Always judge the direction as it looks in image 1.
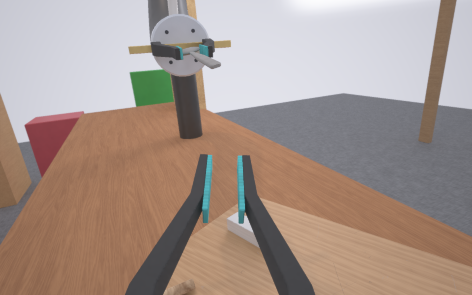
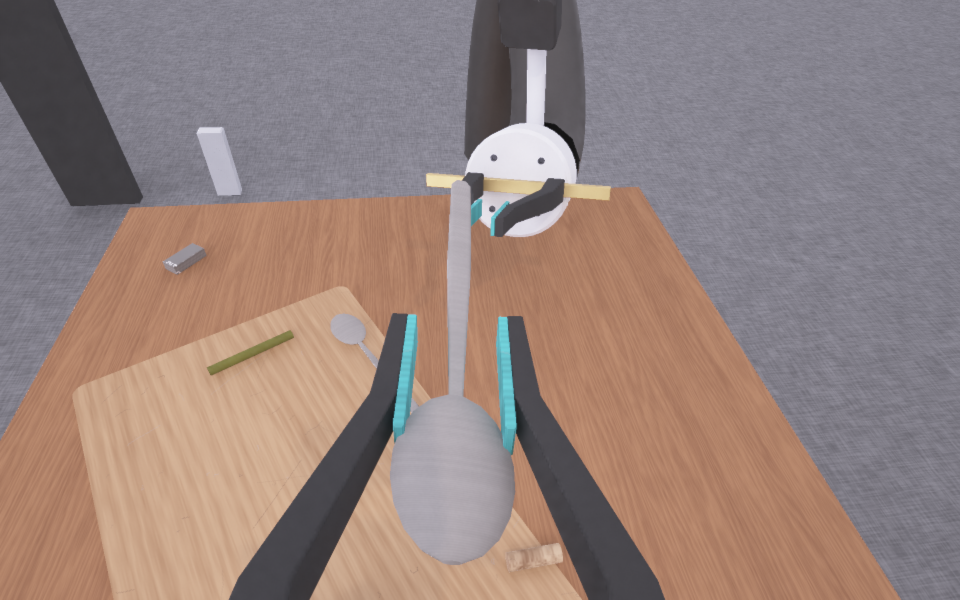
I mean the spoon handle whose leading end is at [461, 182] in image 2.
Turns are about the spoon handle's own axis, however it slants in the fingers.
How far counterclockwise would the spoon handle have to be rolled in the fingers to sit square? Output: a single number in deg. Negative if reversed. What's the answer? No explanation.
-12
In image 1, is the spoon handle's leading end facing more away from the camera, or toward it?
Toward
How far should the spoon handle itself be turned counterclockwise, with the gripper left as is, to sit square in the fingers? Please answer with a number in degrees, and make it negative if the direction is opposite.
-12
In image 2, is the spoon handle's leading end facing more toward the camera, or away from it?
Away
